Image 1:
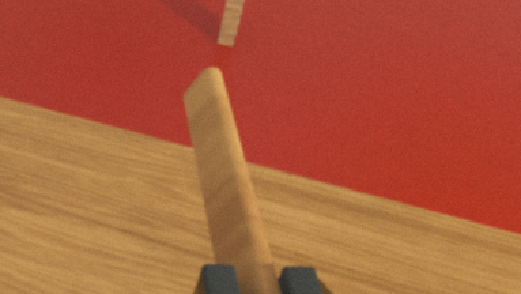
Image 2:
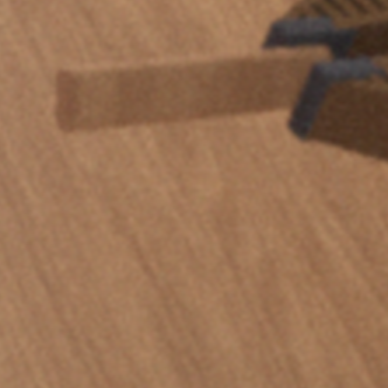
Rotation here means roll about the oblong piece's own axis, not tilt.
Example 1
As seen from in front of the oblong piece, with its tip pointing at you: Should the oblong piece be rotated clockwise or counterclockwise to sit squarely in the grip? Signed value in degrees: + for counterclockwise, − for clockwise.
-24
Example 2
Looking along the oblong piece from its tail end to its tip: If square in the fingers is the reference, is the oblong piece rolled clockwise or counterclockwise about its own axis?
Clockwise
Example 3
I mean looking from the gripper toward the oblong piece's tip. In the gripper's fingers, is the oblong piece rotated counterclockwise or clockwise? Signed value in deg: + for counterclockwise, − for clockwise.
-24
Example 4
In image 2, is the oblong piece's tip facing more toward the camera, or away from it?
Toward
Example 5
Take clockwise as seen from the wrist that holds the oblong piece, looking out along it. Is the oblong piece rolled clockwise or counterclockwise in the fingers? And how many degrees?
Clockwise, 24°
